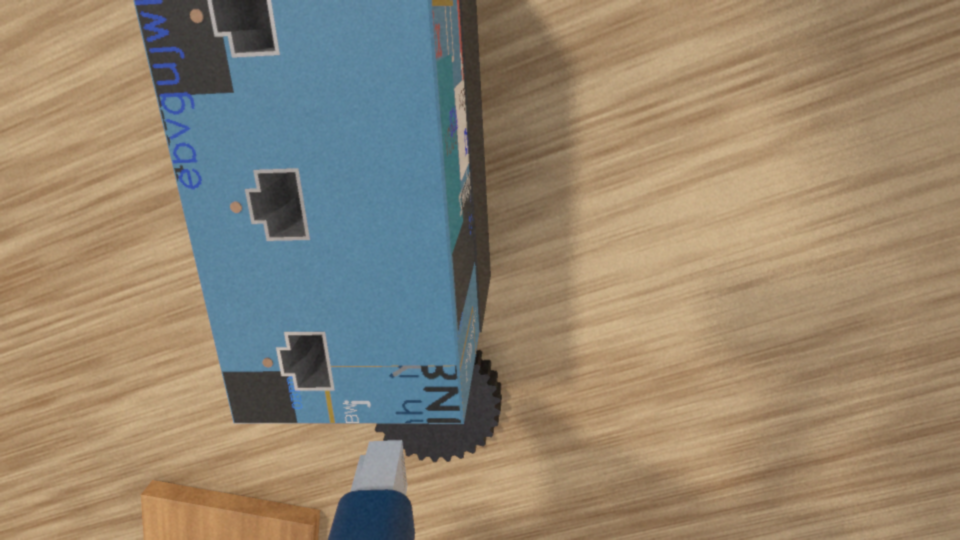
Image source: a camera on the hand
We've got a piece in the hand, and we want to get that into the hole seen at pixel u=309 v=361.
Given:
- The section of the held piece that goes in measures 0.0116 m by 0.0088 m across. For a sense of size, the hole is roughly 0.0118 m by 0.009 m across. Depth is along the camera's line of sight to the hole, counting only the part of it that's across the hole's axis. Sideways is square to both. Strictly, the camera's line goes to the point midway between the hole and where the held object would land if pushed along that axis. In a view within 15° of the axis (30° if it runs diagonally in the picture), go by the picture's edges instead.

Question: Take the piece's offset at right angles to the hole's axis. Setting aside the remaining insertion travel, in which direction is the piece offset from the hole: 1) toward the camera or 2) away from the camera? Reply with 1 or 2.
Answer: 2

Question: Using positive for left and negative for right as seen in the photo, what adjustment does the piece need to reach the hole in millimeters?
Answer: +22.6 mm

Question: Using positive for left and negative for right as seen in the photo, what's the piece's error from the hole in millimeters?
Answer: -22.6 mm

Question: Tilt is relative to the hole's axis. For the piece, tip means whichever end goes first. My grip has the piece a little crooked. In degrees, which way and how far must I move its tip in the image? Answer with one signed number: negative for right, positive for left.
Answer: -4.0°

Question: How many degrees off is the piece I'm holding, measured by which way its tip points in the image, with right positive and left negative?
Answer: -4.0°
